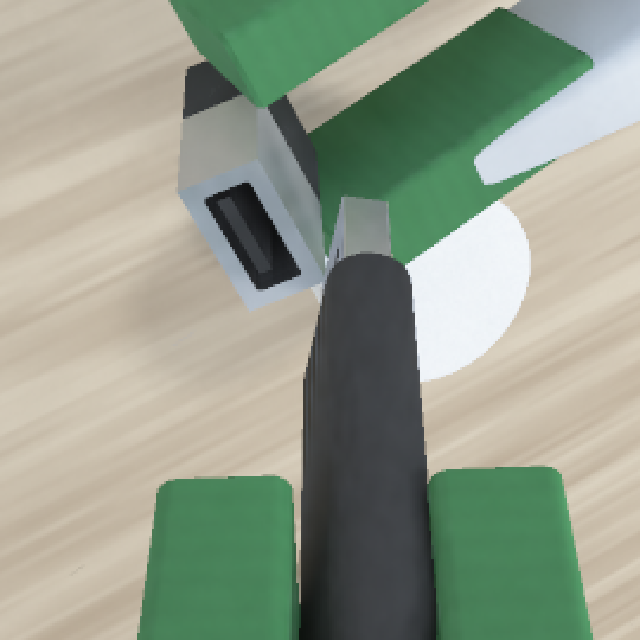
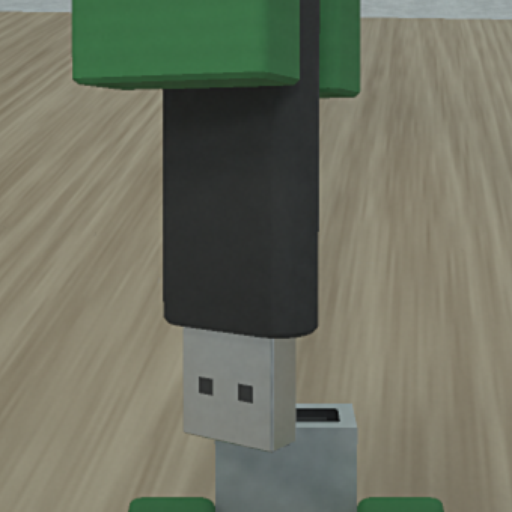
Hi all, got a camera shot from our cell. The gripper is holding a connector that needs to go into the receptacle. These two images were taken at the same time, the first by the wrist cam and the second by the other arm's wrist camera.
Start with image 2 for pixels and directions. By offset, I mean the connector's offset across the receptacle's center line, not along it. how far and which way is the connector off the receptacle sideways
5.3 mm left

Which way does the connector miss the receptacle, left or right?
left

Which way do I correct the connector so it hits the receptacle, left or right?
right

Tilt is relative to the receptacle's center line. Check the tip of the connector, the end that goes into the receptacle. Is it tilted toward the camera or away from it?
Toward the camera

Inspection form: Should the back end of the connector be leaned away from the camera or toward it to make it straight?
The back end should be leaned 3° toward the camera.

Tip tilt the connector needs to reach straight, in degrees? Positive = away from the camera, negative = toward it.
+3°

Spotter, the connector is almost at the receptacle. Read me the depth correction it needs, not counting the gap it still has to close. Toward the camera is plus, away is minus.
-8.2 mm
